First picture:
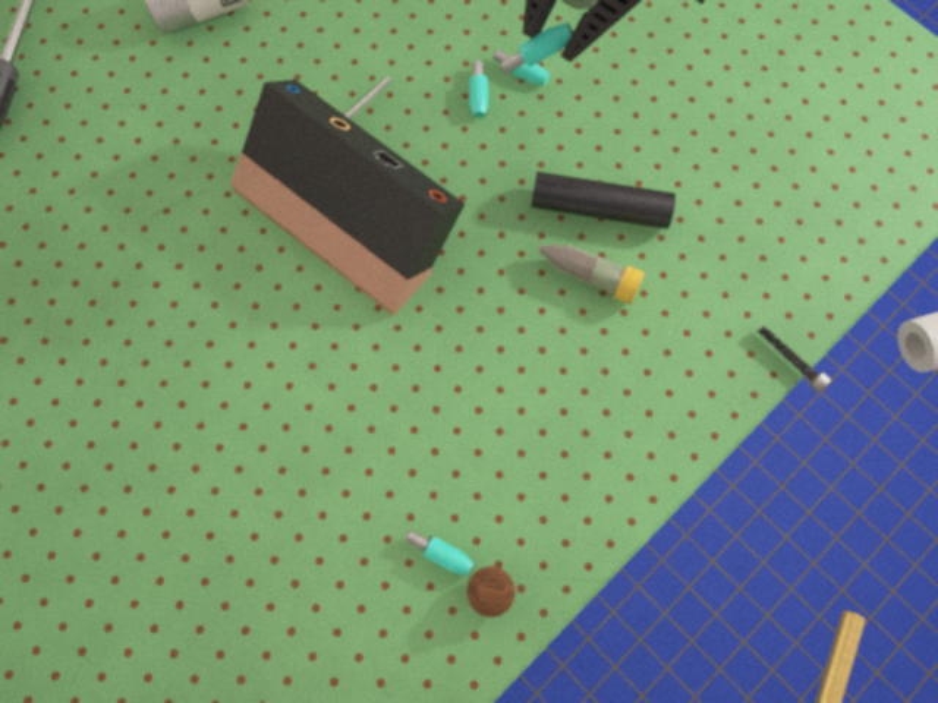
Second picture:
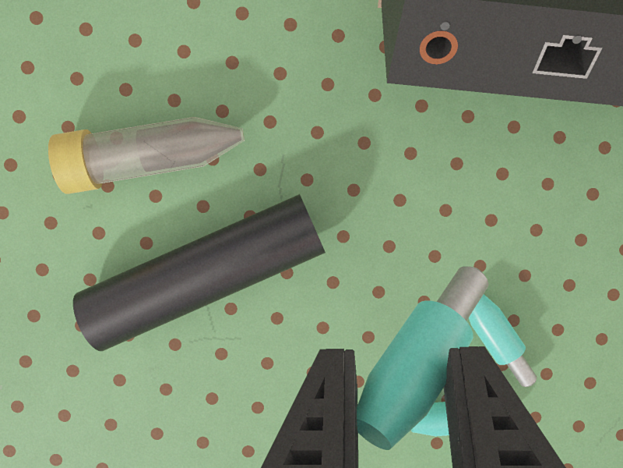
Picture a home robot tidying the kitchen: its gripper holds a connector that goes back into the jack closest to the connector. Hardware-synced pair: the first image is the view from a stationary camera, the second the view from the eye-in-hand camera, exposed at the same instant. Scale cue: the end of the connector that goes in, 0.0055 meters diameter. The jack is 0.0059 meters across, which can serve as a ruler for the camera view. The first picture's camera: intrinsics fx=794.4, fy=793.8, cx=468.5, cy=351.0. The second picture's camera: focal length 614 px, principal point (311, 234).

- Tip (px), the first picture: (502, 68)
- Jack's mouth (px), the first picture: (437, 195)
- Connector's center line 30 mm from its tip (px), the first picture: (565, 33)
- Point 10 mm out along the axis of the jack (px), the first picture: (446, 177)
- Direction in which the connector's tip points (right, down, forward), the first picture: [-0.83, 0.31, 0.47]
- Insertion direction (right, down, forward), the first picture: [-0.43, 0.72, 0.54]
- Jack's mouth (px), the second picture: (438, 47)
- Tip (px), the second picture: (474, 275)
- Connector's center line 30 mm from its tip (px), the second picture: (380, 420)
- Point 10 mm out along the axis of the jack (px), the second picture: (443, 73)
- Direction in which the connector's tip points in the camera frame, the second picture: [0.58, -0.65, 0.49]
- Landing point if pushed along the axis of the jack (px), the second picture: (437, 53)
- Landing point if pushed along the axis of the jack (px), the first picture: (439, 195)
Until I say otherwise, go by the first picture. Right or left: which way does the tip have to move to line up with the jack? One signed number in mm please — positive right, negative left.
-0.5
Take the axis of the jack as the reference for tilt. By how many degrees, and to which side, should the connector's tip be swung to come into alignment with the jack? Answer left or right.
33 degrees, right
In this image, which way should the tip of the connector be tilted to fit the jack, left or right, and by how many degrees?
Right, 33 degrees
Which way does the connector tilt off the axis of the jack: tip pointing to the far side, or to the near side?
Far side
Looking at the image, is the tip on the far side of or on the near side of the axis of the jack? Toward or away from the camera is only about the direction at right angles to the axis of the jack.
Far side
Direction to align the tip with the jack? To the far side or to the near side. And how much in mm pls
Near side, 1.4 mm
